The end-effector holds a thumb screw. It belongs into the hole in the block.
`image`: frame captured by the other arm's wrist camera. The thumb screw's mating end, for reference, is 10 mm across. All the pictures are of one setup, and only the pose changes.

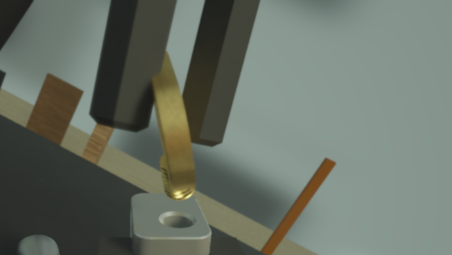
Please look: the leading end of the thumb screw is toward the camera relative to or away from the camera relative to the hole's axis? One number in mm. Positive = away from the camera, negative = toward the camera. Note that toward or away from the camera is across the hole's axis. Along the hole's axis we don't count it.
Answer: -2.1
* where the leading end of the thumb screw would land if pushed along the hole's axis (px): [177, 222]

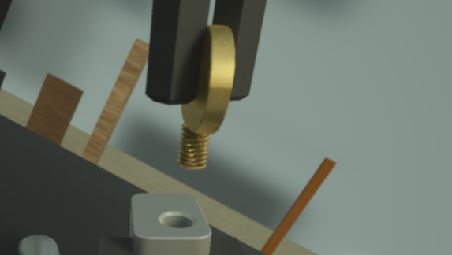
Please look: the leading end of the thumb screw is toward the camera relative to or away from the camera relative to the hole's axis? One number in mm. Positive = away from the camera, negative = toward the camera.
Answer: 5.4
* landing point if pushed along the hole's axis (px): [187, 213]

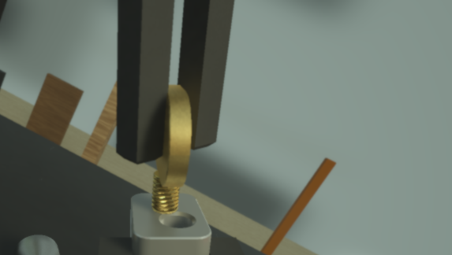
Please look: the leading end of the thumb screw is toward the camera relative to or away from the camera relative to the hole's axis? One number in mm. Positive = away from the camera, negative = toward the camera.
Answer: 7.6
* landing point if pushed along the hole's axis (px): [164, 209]

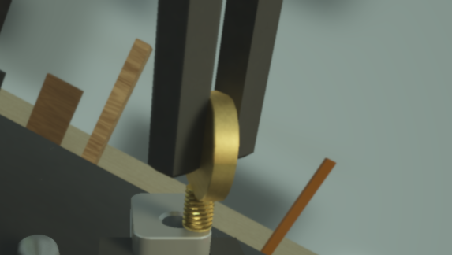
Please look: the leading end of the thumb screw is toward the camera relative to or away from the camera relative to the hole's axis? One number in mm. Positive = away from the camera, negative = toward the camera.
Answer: -4.5
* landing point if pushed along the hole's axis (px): [196, 227]

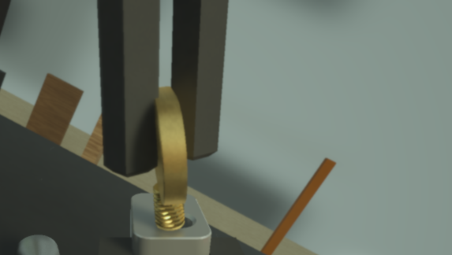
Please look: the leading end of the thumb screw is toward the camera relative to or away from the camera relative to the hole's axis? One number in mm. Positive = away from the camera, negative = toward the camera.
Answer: -5.8
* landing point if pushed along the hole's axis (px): [169, 226]

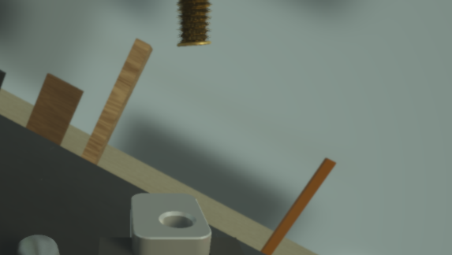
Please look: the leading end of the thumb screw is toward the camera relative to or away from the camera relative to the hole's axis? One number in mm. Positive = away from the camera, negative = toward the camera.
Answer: -3.5
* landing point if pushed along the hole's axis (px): [181, 224]

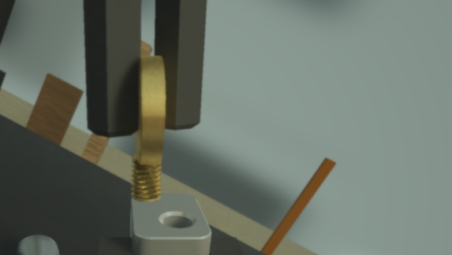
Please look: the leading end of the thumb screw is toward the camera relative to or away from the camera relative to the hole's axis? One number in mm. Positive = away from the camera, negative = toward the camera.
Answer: -5.1
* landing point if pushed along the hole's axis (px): [145, 224]

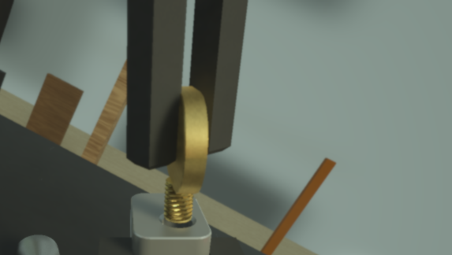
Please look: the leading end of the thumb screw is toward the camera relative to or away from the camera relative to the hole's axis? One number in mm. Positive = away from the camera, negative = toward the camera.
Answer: 0.0
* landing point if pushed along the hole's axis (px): [177, 219]
